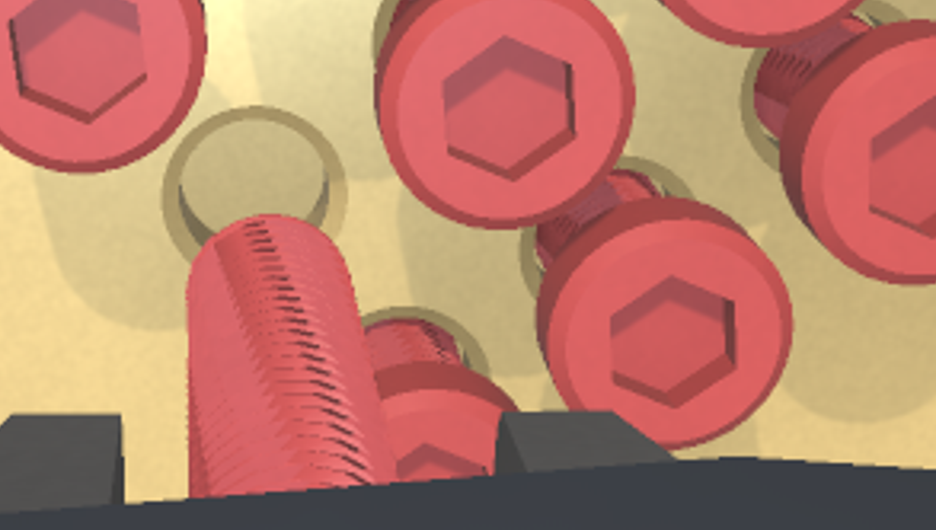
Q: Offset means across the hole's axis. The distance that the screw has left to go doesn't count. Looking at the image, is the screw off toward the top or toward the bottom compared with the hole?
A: It's off toward the top of the image.
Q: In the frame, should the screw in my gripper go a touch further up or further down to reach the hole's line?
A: down
